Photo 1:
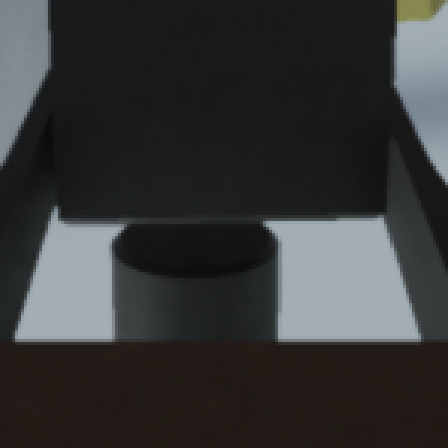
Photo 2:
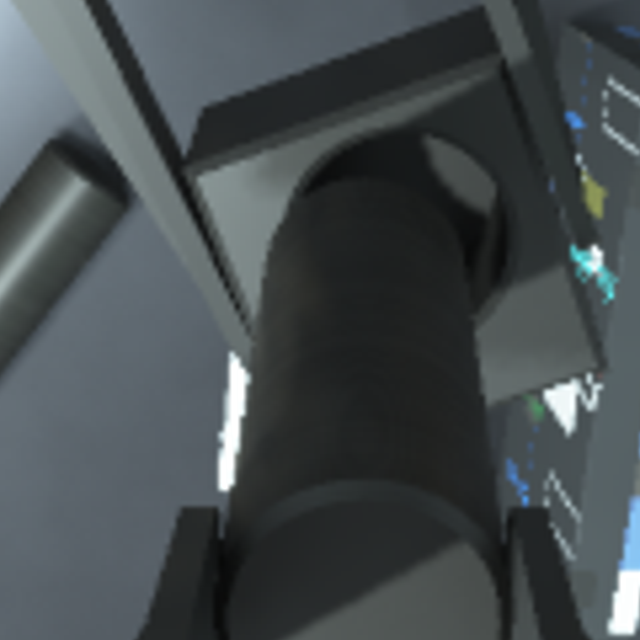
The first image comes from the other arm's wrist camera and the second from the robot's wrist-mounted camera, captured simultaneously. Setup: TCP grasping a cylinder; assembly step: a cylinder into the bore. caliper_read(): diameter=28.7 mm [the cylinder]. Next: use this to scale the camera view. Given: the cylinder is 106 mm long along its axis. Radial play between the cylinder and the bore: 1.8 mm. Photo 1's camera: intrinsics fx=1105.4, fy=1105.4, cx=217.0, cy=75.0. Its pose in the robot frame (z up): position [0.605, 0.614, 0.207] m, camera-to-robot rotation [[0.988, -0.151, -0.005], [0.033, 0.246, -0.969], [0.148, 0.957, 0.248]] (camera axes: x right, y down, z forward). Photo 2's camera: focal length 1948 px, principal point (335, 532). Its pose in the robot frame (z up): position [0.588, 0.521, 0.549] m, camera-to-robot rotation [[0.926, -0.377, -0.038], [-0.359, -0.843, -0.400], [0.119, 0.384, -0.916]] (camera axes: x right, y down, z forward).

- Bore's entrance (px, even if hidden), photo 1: (226, 178)
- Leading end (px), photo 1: (195, 235)
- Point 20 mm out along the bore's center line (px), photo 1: (226, 288)
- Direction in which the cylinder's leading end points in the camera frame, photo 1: [0.00, -0.97, -0.25]
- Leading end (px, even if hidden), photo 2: (364, 272)
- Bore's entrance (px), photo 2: (400, 244)
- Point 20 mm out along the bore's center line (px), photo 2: (402, 287)
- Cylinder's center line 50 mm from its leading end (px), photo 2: (364, 402)
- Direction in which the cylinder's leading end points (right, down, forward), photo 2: [0.02, -0.43, 0.90]
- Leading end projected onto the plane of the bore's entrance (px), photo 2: (364, 251)
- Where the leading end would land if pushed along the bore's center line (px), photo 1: (194, 180)
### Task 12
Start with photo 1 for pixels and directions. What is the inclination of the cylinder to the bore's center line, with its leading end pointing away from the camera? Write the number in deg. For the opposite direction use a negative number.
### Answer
0
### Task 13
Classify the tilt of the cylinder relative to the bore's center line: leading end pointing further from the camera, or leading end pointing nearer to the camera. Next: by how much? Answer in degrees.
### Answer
0°
